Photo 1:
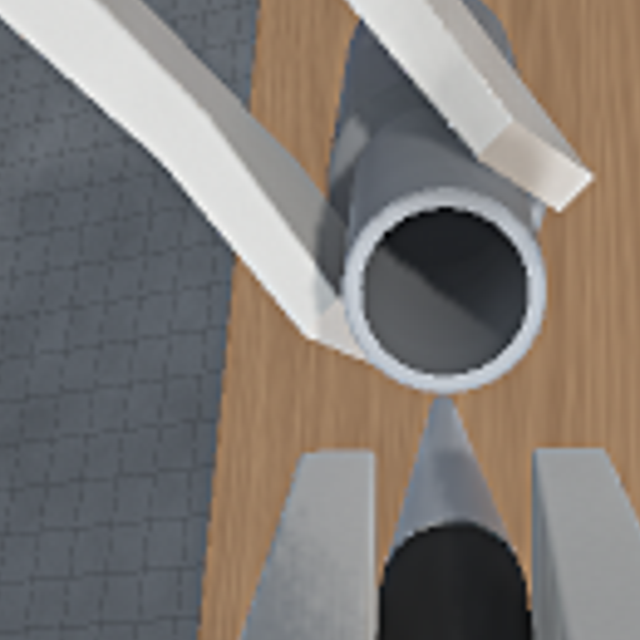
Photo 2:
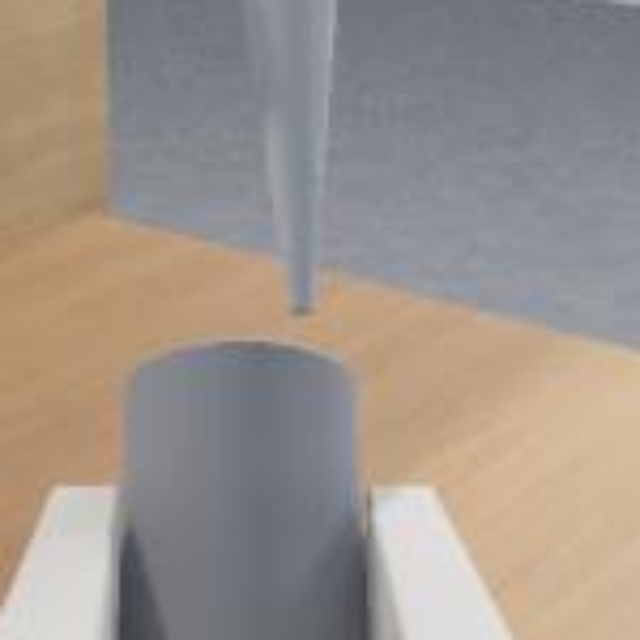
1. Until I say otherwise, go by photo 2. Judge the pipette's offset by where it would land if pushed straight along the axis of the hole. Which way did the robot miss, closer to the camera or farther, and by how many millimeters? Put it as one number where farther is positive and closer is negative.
+5 mm
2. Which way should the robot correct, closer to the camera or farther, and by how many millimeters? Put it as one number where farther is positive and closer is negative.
-5 mm
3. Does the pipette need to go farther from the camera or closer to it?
Closer to the camera, by 5 mm.
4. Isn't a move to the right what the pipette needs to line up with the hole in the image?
No
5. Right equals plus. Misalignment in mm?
5 mm
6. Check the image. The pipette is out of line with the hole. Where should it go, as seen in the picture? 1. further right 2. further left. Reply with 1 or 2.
2
